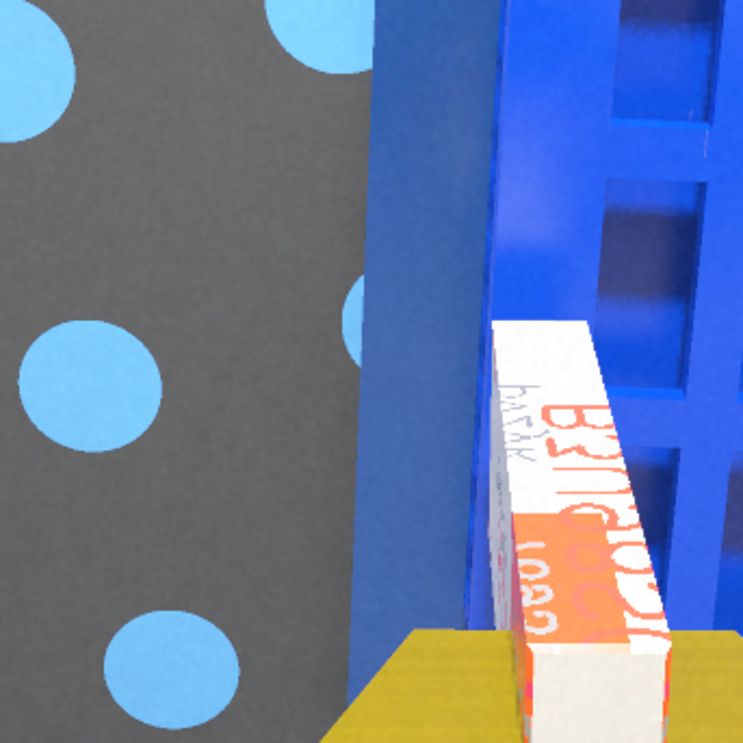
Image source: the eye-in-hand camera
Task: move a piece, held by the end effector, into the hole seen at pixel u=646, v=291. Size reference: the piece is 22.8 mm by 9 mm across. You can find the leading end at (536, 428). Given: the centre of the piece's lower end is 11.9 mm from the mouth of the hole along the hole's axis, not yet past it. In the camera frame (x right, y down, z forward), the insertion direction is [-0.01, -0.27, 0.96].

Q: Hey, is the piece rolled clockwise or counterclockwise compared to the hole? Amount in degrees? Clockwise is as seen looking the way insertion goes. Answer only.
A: 2° counterclockwise

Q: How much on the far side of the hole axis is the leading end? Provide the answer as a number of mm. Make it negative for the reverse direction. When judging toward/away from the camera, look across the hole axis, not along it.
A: 6.4

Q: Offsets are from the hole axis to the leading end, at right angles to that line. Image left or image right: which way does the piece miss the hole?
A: Image left

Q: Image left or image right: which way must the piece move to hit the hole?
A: Image right

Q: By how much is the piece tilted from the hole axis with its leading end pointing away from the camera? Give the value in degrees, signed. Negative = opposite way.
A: 0

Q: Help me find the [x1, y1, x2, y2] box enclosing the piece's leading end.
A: [492, 323, 581, 529]

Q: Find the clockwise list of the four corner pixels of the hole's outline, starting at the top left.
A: (606, 177), (707, 182), (685, 400), (588, 396)

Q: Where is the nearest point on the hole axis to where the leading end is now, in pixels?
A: (663, 333)

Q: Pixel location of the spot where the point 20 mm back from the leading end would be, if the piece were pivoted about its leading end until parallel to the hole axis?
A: (551, 527)
